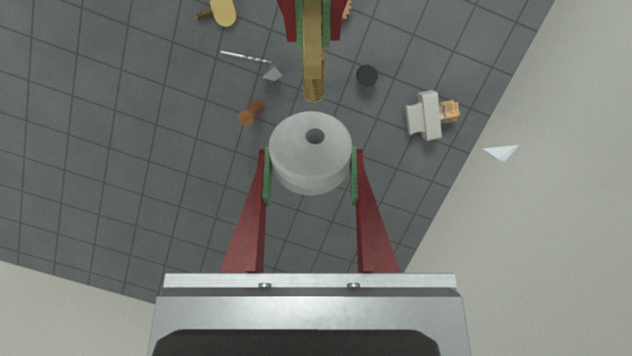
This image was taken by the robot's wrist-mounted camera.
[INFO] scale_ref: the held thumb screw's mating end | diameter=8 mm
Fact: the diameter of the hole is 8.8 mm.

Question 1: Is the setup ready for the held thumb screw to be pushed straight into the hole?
Yes. It's lined up and straight, so guide it straight in.
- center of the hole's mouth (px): (315, 135)
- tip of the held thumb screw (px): (313, 95)
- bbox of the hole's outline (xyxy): [305, 127, 324, 143]
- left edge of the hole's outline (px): (305, 135)
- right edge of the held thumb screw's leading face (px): (323, 94)
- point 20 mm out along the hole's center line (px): (314, 105)
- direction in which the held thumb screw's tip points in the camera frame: [0.00, 0.48, 0.88]
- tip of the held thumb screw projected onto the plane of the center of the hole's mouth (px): (314, 135)
